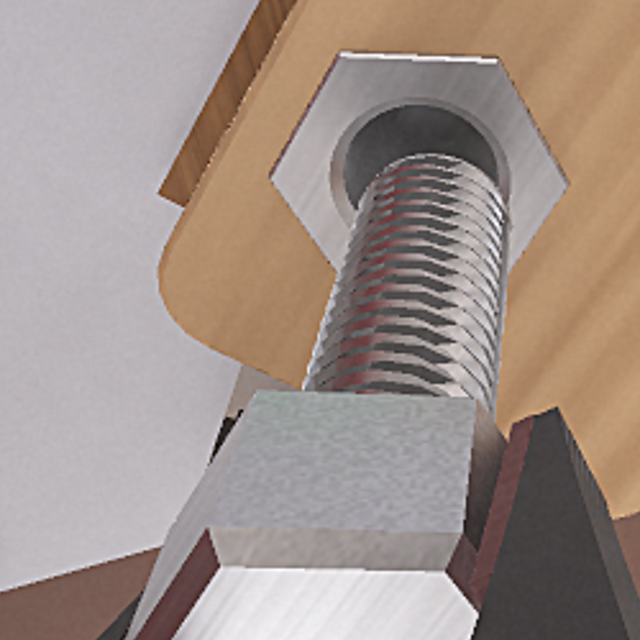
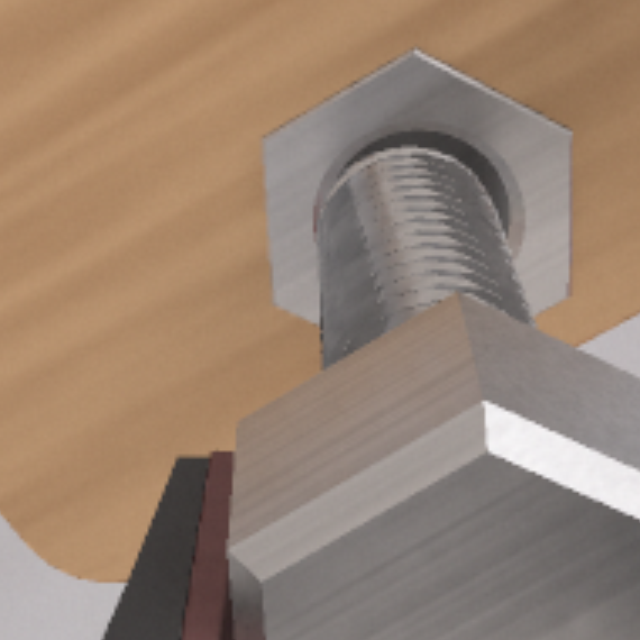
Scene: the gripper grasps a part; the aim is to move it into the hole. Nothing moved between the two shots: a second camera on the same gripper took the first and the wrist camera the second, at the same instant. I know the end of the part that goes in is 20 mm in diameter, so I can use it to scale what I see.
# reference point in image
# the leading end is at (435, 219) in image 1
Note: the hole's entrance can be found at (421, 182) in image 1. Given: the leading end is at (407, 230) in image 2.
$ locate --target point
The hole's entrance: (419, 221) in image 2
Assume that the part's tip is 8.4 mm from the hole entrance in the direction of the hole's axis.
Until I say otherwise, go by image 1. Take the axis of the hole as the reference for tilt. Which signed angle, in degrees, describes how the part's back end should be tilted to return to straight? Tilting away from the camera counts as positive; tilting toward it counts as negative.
-4°
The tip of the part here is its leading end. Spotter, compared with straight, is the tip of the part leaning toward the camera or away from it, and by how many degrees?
Toward the camera, 4°
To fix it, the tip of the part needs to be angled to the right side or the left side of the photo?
It needs to be angled to the left side.
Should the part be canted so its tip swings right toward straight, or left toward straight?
Left
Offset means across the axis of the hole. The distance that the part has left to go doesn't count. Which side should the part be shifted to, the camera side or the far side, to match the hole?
The camera side, 1 mm.
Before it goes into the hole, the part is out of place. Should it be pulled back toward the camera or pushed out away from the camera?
Pulled back
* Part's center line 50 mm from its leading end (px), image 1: (388, 465)
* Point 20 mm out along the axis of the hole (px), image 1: (412, 248)
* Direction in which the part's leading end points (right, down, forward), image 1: [-0.05, -0.55, 0.84]
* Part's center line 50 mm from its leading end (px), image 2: (449, 455)
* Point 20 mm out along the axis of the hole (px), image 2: (419, 295)
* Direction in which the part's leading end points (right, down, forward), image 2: [-0.08, -0.36, 0.93]
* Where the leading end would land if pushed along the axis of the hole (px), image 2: (407, 201)
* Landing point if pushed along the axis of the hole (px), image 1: (438, 193)
